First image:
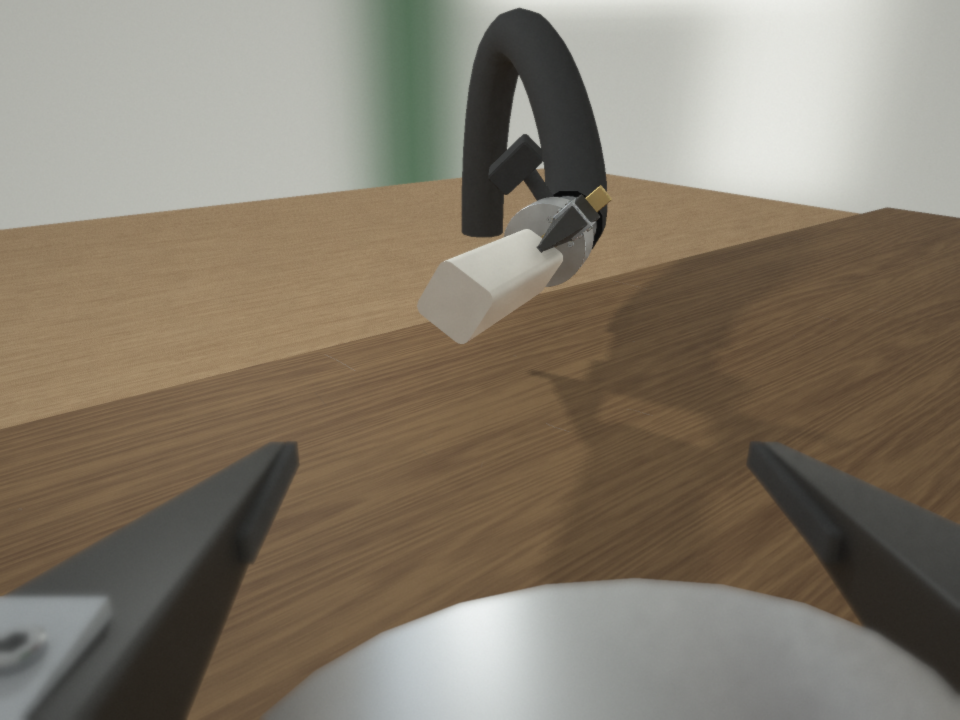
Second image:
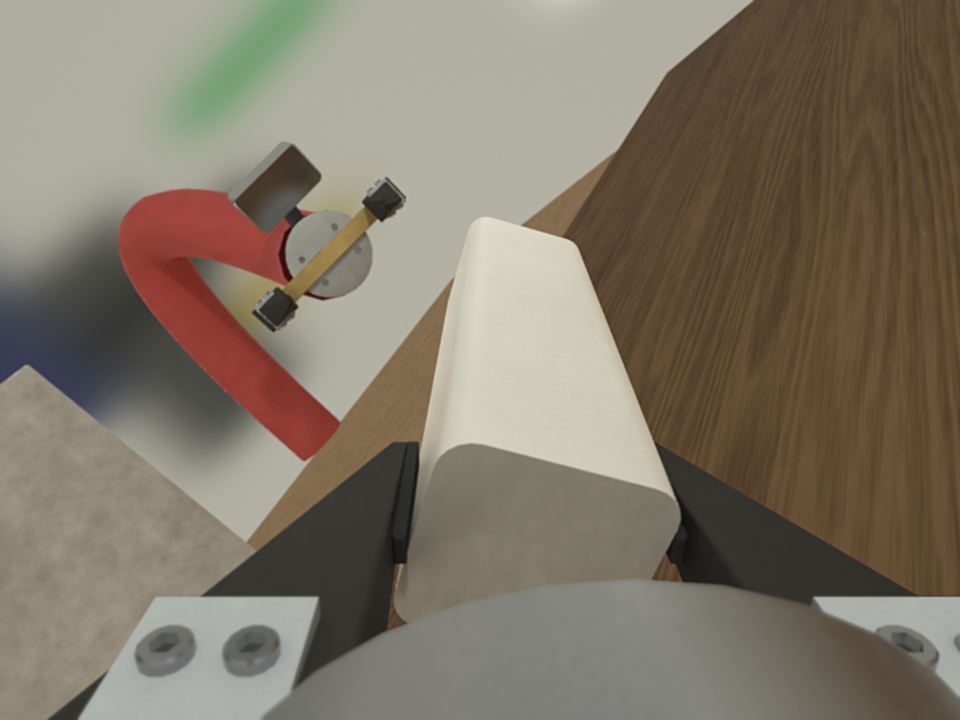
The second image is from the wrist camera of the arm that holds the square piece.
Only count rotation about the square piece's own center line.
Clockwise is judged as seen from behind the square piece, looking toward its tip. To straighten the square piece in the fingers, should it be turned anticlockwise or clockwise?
Anticlockwise
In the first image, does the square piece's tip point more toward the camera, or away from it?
Toward
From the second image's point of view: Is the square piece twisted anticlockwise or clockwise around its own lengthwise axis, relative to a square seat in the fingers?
Clockwise
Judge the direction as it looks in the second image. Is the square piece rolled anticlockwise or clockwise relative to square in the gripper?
Clockwise
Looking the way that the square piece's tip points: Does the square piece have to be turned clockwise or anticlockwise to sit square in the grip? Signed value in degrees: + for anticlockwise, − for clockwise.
15
